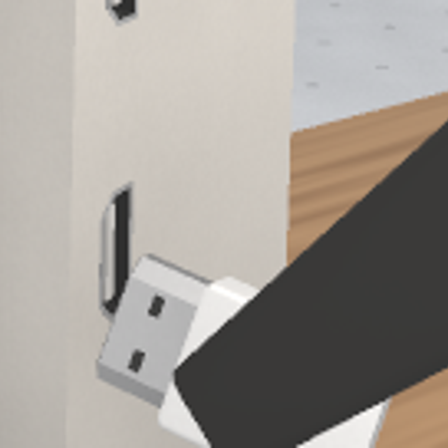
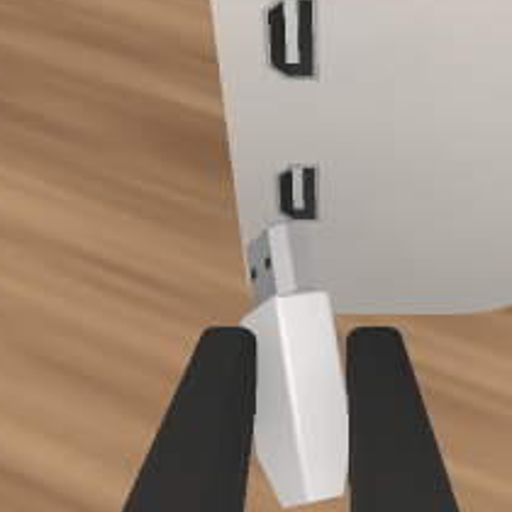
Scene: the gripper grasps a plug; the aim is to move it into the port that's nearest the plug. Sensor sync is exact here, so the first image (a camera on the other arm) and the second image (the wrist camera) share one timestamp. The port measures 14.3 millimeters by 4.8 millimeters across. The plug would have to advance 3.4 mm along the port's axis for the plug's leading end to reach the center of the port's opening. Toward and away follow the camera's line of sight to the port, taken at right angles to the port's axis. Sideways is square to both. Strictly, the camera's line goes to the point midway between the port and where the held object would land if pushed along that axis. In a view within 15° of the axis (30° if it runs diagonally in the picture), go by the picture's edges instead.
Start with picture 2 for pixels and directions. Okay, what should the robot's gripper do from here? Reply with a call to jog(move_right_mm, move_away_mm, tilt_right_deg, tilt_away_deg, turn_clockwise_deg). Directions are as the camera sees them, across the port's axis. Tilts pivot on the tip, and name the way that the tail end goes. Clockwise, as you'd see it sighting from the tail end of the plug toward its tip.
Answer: jog(3.4, -5.0, -11, -13, -20)

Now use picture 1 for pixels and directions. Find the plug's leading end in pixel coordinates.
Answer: (119, 315)

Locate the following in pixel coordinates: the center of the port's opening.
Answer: (115, 254)

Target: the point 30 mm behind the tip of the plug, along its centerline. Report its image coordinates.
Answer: (363, 428)

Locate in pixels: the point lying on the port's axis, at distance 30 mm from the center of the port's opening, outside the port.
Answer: (342, 325)

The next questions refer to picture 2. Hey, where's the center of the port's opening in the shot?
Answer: (297, 194)

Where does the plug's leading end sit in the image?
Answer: (271, 234)

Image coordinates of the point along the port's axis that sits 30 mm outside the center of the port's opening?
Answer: (291, 437)

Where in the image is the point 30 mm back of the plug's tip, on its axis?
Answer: (310, 488)

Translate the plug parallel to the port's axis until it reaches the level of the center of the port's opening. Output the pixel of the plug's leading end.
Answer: (272, 211)

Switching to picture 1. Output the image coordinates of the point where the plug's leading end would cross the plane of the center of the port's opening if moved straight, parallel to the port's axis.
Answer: (95, 307)

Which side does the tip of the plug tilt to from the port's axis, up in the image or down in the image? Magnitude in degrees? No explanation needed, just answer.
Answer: up, 6 deg

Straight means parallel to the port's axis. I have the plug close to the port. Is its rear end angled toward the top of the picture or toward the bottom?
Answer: Bottom
